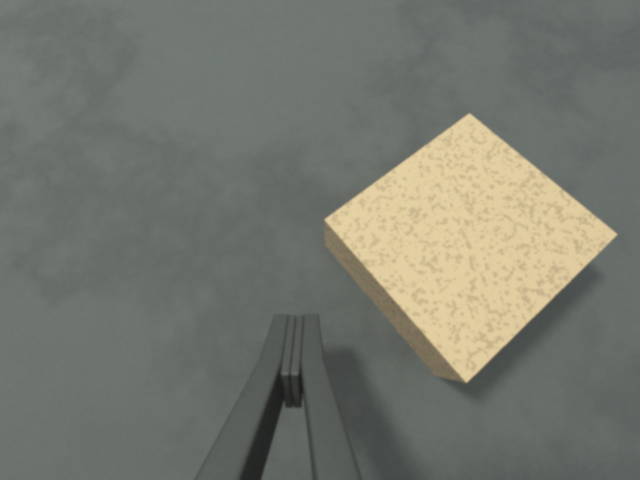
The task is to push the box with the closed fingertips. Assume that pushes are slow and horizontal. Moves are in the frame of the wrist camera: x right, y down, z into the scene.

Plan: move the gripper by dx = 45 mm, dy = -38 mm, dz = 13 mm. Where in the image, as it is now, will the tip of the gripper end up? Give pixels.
(414, 224)

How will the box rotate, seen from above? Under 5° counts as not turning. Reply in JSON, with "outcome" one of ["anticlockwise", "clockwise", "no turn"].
{"outcome": "clockwise"}

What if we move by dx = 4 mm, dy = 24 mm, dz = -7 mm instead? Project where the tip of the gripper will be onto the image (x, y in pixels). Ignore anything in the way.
(307, 410)

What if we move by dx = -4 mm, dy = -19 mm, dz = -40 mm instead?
(266, 301)
